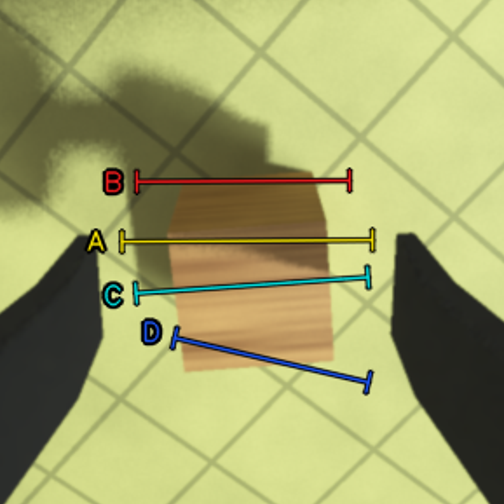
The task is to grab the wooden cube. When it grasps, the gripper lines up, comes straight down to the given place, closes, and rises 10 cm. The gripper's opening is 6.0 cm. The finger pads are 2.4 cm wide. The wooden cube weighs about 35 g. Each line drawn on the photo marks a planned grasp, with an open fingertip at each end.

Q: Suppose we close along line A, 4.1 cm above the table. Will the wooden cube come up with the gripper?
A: No.
